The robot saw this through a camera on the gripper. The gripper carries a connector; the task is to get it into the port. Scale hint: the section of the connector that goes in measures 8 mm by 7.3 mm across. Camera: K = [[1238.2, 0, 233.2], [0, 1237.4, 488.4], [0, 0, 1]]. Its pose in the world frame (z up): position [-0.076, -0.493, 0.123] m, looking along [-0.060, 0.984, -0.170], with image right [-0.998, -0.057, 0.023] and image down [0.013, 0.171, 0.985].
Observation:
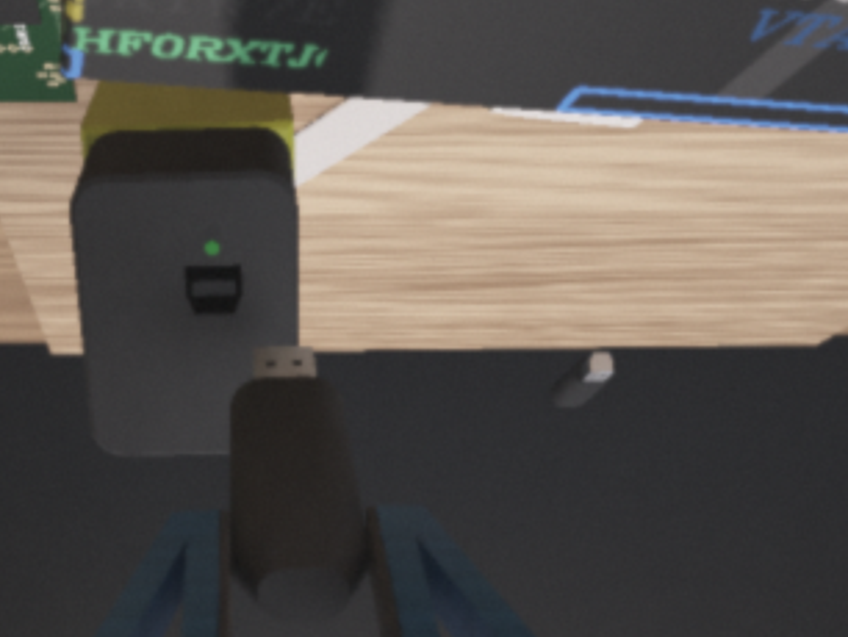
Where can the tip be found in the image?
(282, 370)
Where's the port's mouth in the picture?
(213, 290)
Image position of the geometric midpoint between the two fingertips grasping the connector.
(297, 531)
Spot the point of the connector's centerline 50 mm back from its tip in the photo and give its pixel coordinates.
(301, 579)
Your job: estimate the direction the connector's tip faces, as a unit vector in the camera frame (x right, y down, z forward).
[0.00, -0.51, 0.86]
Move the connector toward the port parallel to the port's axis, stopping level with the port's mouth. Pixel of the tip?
(278, 320)
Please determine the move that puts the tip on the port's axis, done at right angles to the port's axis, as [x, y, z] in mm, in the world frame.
[9.6, -2.5, -3.8]
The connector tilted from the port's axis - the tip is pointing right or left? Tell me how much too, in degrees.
0 deg
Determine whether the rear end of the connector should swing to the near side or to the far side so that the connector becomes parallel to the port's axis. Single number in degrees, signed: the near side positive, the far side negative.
0
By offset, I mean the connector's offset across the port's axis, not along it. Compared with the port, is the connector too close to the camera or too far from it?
Too far
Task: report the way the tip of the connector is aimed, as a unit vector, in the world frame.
[-0.05, 0.76, -0.65]
